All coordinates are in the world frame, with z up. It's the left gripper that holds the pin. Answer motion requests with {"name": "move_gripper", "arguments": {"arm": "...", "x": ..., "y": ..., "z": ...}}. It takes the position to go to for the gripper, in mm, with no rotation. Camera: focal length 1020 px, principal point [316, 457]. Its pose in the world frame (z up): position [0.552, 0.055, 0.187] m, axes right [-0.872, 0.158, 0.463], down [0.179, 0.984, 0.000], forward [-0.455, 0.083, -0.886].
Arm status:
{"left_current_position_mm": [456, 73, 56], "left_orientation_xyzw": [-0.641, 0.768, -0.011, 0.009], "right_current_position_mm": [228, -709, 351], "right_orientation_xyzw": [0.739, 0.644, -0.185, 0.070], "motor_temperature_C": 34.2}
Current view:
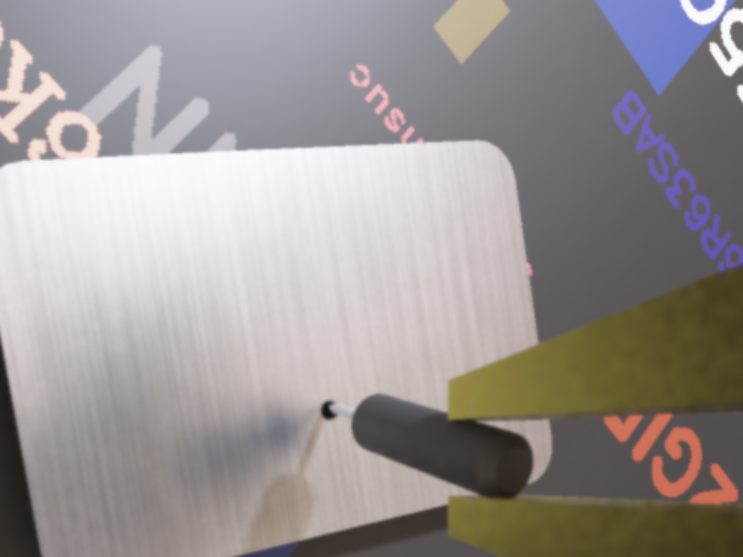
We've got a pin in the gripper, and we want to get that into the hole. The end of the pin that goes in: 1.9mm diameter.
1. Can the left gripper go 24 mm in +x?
{"name": "move_gripper", "arguments": {"arm": "left", "x": 480, "y": 73, "z": 56}}
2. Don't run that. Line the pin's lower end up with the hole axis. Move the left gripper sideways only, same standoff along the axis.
{"name": "move_gripper", "arguments": {"arm": "left", "x": 455, "y": 74, "z": 56}}
